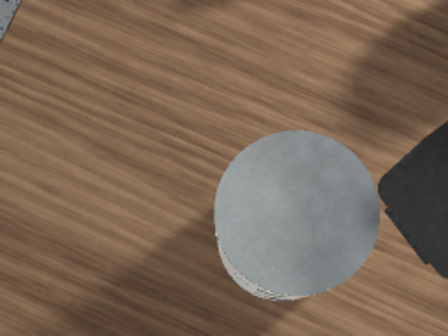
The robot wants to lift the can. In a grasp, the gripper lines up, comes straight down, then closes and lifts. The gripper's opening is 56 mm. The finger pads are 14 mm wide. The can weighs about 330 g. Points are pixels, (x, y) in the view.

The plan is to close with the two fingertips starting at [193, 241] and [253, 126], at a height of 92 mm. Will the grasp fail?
Yes.
